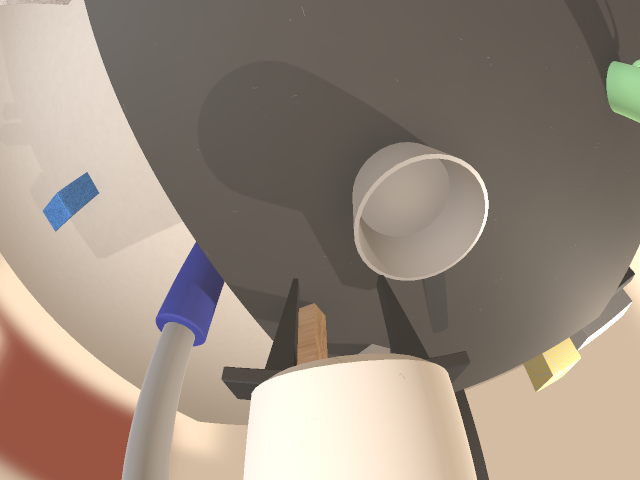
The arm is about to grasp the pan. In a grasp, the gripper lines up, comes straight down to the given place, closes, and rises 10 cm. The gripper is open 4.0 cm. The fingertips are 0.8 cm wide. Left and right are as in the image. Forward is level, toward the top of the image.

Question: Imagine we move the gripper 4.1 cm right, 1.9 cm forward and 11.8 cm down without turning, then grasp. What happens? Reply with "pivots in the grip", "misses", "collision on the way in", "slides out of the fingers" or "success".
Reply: pivots in the grip

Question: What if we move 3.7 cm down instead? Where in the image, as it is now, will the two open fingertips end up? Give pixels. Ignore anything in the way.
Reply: (301, 240) and (365, 238)

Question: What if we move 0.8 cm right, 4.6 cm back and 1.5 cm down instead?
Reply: (315, 315) and (374, 312)

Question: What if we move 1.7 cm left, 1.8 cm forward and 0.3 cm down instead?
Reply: (261, 251) and (347, 249)

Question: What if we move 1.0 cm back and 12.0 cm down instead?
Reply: (305, 197) and (348, 196)
